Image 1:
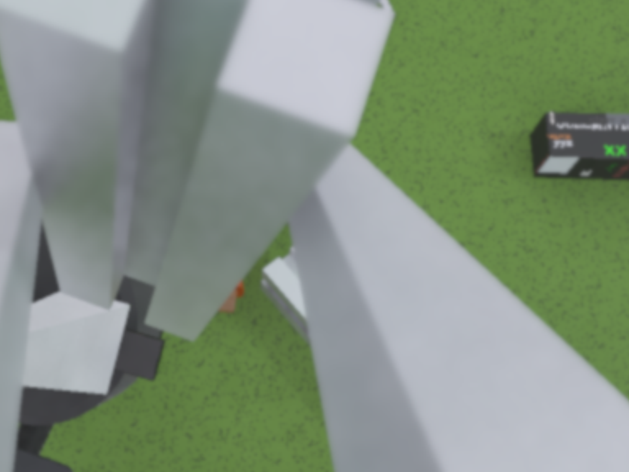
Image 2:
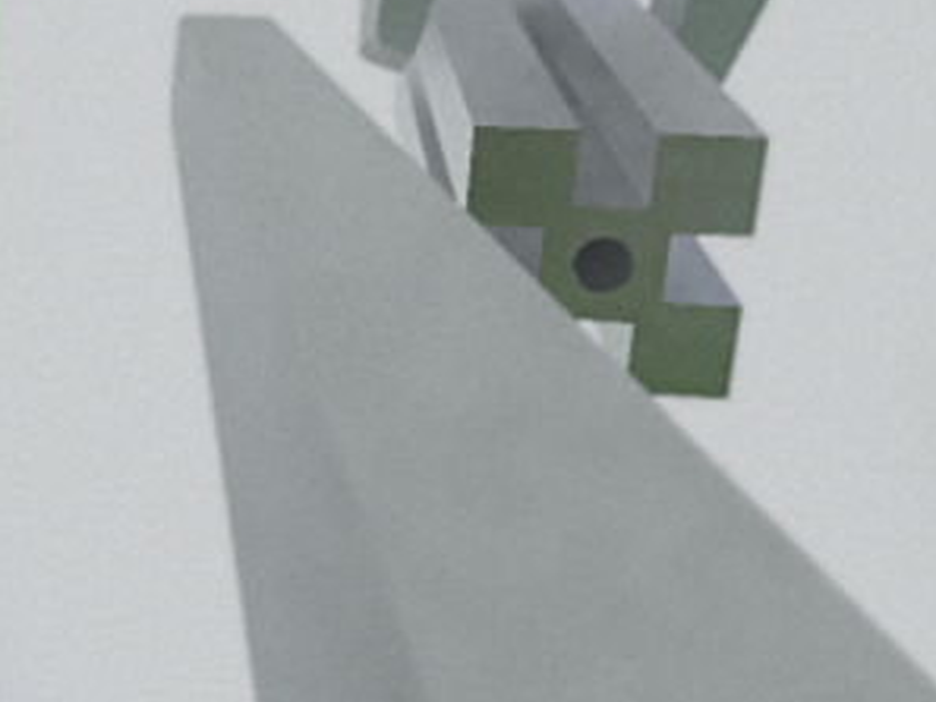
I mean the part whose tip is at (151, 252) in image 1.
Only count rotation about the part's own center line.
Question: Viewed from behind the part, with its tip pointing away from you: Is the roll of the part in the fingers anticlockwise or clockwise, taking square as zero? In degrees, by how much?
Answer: 19° clockwise
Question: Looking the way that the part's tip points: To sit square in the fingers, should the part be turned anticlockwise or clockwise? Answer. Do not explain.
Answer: anticlockwise
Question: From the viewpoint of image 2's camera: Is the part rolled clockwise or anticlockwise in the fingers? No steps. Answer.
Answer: anticlockwise
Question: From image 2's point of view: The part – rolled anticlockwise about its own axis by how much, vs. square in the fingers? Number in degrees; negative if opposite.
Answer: 19
